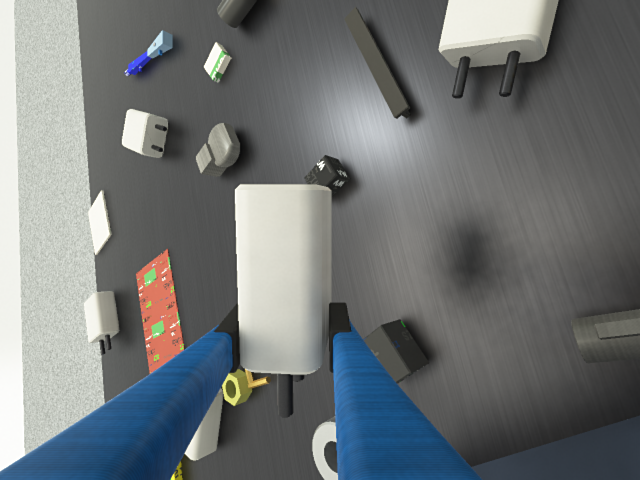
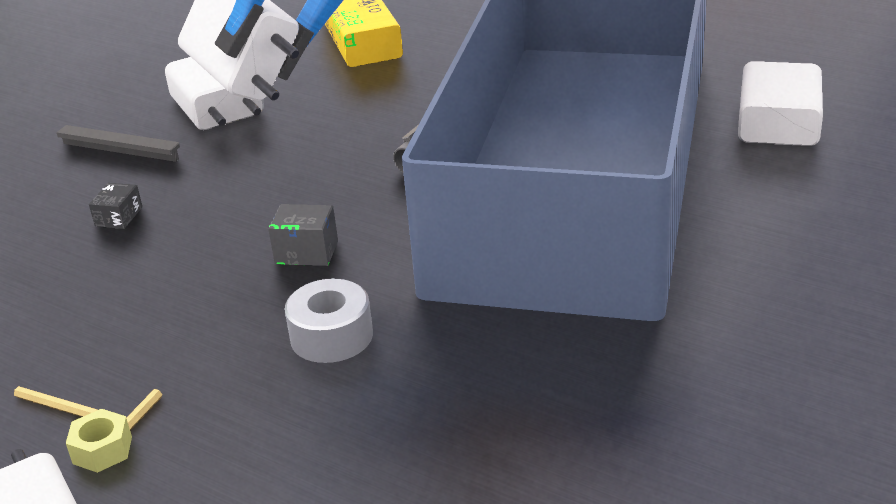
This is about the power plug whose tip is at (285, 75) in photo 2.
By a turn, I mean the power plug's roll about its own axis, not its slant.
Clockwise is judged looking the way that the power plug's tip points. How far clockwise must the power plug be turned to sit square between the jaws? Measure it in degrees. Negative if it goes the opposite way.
-6
